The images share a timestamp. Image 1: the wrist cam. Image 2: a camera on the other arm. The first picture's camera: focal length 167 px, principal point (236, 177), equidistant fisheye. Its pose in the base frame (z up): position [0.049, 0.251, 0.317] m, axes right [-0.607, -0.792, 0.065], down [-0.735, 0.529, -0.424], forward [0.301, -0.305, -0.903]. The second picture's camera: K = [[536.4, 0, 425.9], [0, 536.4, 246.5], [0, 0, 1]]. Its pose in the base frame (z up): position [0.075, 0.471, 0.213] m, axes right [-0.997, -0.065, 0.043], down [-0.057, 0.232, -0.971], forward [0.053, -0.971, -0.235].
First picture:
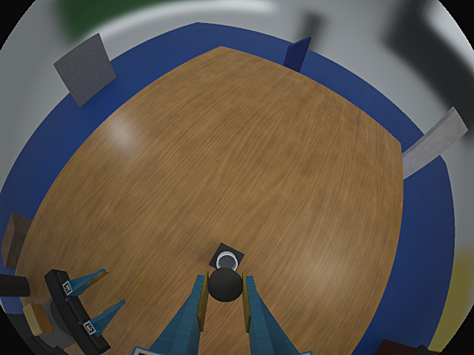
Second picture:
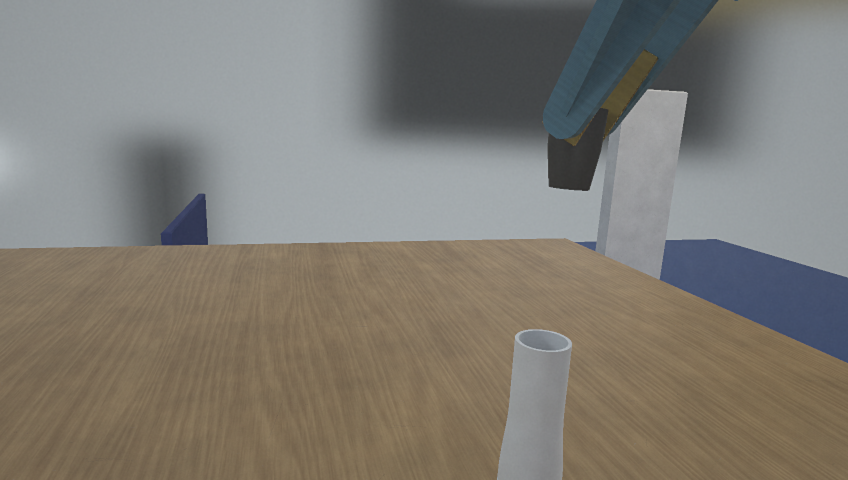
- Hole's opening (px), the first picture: (227, 263)
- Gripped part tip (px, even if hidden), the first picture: (223, 277)
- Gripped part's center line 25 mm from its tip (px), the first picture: (225, 284)
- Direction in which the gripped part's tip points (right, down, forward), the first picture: [-0.11, 0.42, 0.90]
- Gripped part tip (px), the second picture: (568, 188)
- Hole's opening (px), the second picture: (543, 340)
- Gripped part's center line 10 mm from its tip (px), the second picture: (572, 161)
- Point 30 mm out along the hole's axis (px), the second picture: (550, 271)
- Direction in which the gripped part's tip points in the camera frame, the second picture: [-0.08, 0.98, 0.20]
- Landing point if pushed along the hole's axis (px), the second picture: (552, 346)
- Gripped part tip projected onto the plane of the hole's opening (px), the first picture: (224, 268)

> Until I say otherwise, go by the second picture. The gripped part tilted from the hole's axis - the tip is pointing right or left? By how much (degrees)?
Left, 1 deg

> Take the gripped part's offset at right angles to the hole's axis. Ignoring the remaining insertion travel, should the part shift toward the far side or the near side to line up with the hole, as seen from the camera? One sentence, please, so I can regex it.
It should shift toward the far side.

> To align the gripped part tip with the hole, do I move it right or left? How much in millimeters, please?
Left, 3.8 mm

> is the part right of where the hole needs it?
yes

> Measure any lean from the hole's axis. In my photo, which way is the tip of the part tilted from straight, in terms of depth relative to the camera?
Toward the camera

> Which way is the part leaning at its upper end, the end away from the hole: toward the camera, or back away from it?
Back away from it

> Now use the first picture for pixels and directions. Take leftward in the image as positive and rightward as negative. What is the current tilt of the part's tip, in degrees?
3°

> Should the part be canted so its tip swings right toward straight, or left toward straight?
Right

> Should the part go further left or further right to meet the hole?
right

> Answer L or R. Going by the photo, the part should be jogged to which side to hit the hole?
R
